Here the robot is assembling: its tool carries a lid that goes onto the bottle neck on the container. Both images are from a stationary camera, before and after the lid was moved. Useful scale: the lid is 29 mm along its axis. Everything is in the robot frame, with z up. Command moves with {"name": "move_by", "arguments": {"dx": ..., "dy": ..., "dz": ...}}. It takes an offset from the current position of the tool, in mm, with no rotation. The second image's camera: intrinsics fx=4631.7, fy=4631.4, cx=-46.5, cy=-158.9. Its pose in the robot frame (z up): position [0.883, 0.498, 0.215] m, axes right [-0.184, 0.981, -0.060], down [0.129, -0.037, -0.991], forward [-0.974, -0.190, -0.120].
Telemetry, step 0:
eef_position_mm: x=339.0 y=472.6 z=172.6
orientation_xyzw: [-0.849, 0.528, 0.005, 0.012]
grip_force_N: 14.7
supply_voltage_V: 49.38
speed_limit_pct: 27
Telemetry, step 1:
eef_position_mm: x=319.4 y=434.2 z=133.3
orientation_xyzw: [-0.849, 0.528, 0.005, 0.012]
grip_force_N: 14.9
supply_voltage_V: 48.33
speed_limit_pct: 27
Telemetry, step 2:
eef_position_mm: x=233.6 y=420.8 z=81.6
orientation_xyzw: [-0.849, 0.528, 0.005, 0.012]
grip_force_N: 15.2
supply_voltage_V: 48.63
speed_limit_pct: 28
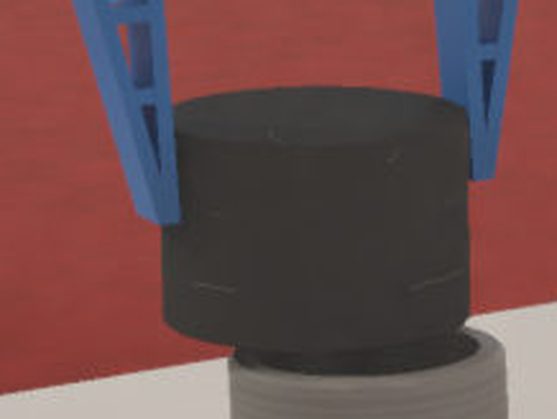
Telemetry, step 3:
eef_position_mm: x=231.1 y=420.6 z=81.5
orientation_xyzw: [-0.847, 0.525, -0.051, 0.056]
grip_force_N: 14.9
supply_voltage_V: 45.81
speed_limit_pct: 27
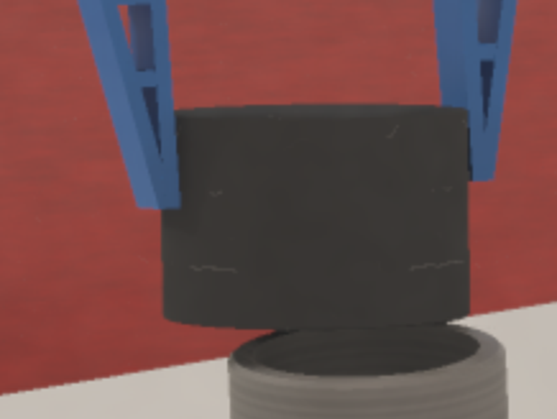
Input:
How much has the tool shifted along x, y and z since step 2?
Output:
x=-2.5 y=-0.2 z=-0.1
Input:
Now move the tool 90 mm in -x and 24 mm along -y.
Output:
{"name": "move_by", "arguments": {"dx": -90.0, "dy": -24.0, "dz": 0.0}}
